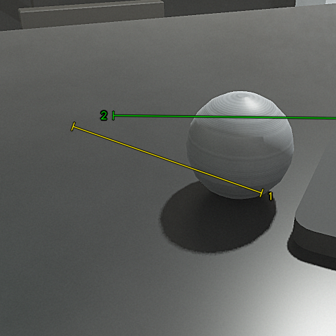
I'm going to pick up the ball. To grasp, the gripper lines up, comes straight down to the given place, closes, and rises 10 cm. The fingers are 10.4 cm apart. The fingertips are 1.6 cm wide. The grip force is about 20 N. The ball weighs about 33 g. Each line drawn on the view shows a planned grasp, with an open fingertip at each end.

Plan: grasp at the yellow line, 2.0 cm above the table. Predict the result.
A finger catches its edge, and pushes it aside.
